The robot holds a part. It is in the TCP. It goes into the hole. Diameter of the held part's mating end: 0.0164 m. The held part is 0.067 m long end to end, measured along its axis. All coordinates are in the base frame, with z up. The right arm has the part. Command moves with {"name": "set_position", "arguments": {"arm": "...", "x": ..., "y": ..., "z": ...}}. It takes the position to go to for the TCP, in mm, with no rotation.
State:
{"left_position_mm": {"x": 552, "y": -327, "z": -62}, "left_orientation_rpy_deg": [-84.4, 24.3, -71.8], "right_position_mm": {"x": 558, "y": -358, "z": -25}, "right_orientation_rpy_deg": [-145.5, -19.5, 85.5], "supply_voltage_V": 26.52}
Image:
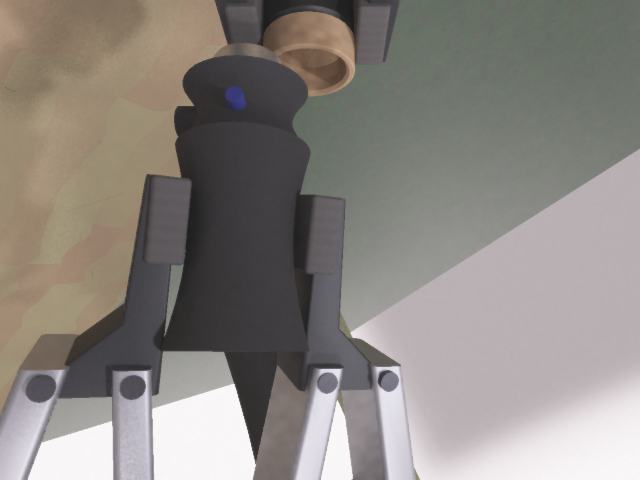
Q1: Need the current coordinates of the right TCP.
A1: {"x": 558, "y": -358, "z": -25}
